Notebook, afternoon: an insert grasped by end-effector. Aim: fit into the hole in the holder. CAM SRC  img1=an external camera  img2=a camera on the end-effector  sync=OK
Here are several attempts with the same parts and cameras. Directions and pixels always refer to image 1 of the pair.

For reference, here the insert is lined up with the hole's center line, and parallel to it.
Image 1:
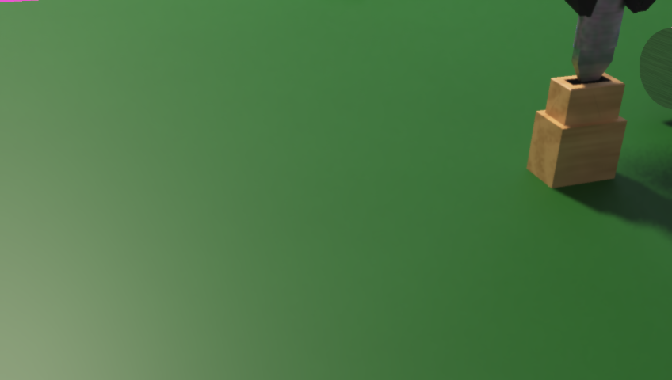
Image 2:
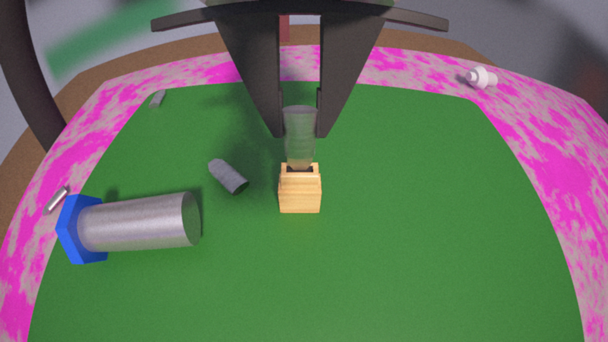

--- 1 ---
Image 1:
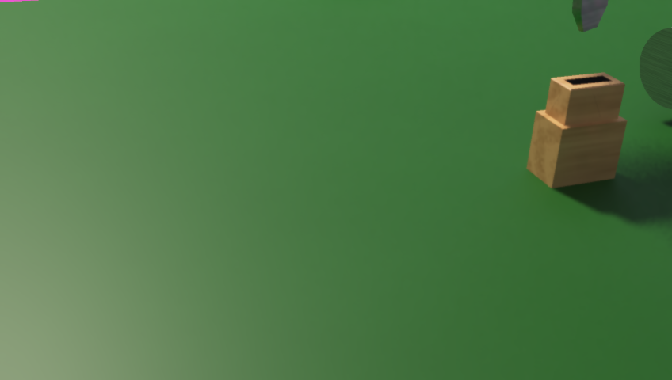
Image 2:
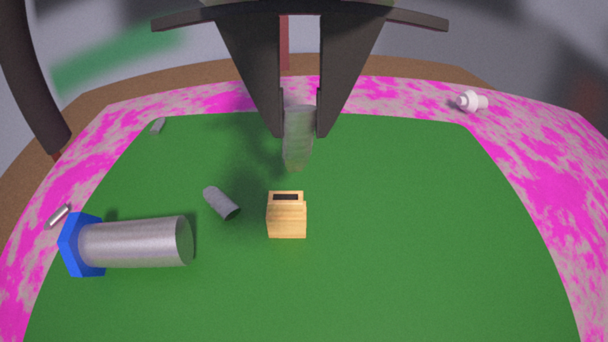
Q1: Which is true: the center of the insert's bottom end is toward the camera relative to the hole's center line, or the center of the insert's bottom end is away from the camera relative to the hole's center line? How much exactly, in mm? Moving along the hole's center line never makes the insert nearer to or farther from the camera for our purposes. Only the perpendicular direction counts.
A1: Toward, 5.5 mm

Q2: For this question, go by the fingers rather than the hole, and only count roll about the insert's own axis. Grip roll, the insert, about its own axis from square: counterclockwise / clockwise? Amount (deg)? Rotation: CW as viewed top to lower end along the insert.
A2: Counterclockwise, 18°
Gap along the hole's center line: 17.2 mm

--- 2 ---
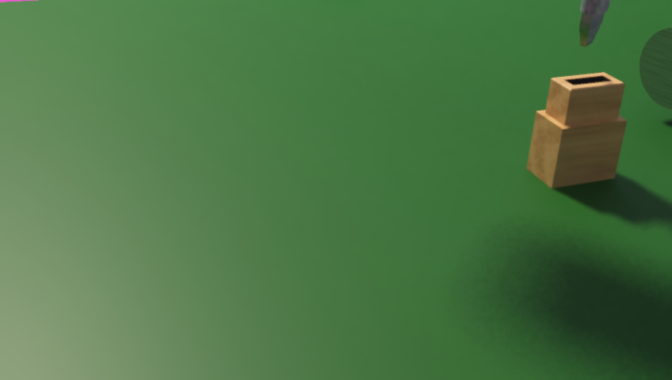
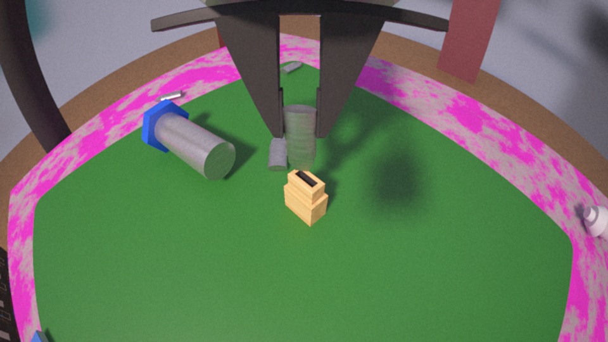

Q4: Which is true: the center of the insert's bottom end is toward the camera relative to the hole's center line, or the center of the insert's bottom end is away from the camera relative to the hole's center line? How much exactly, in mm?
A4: Away, 2.8 mm

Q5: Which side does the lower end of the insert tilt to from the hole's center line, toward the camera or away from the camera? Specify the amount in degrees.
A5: Toward, 2°

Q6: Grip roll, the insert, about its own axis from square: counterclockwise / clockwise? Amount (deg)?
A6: Clockwise, 11°
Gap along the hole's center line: 10.2 mm

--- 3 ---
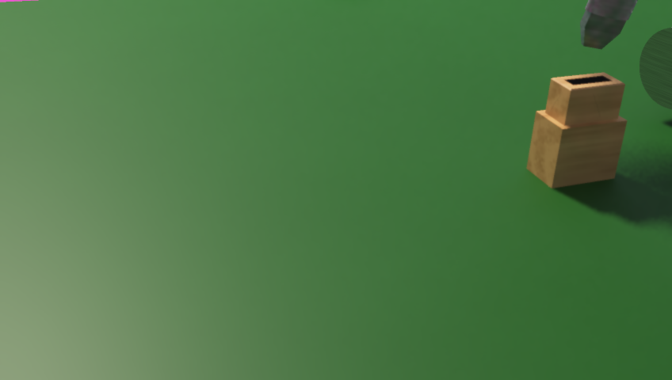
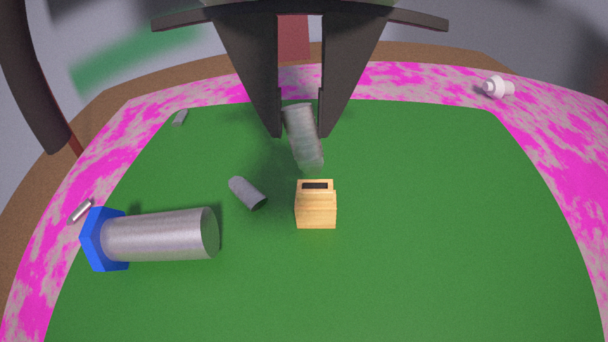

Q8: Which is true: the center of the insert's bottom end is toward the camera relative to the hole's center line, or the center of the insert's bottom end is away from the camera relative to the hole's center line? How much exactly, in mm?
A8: Away, 1.3 mm

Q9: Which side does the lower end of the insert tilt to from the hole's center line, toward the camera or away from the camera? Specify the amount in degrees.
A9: 0°

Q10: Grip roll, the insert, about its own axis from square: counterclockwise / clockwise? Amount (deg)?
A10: Clockwise, 12°
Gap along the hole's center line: 10.1 mm
